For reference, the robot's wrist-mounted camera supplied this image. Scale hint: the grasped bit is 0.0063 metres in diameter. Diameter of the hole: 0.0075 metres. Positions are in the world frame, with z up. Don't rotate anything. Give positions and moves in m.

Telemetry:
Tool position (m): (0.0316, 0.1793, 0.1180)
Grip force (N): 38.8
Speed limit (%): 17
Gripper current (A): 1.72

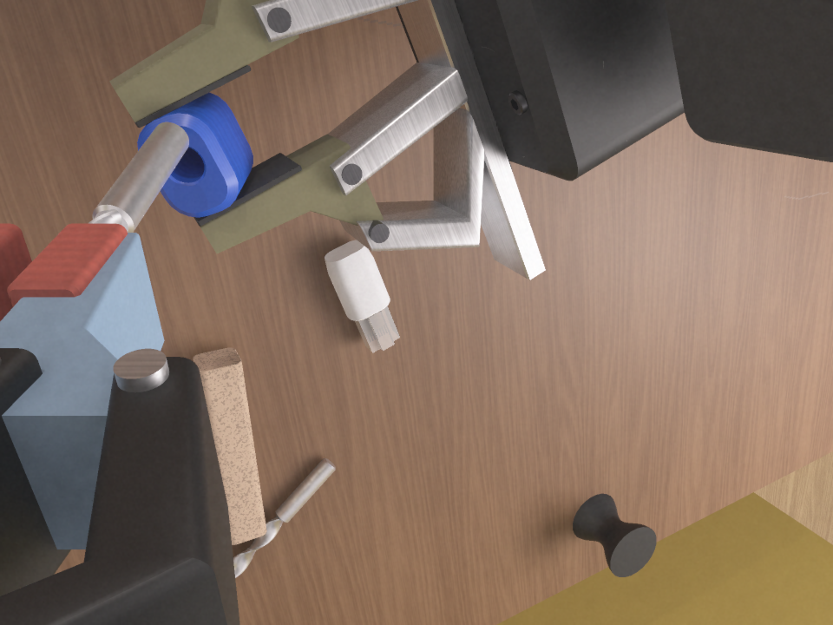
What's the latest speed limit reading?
17%
